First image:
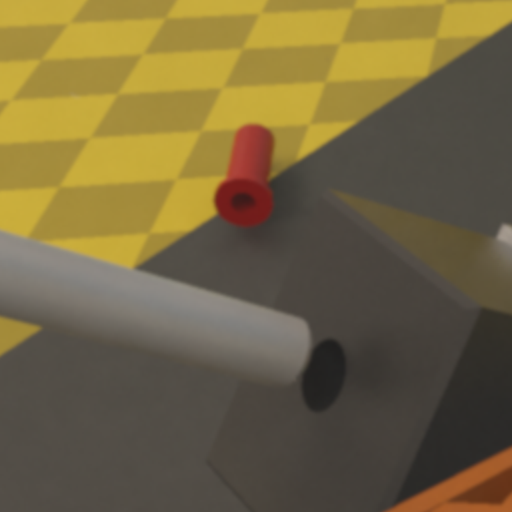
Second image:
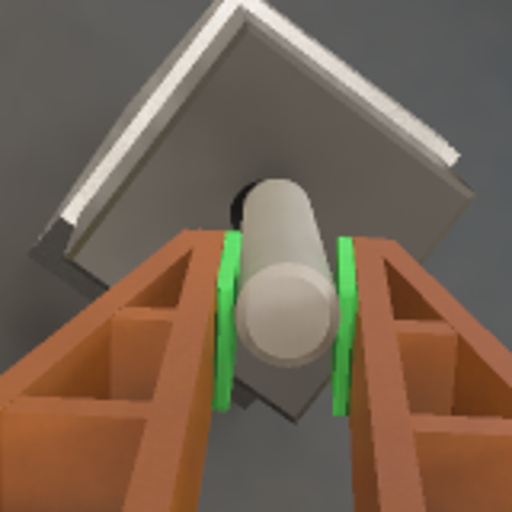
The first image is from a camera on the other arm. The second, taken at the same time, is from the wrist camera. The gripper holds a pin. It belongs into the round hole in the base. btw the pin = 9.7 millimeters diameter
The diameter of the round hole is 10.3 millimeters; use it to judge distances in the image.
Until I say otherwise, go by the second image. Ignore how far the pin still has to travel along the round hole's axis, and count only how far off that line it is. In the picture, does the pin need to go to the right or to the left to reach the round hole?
It needs to go to the left.
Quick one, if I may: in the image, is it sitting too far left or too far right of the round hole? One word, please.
right
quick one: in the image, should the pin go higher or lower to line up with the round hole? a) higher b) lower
b
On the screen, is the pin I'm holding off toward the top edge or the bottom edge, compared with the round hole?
top
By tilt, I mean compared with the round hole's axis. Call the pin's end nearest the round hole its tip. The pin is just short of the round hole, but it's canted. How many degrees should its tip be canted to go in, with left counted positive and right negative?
+2°
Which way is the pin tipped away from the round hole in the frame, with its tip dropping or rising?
dropping
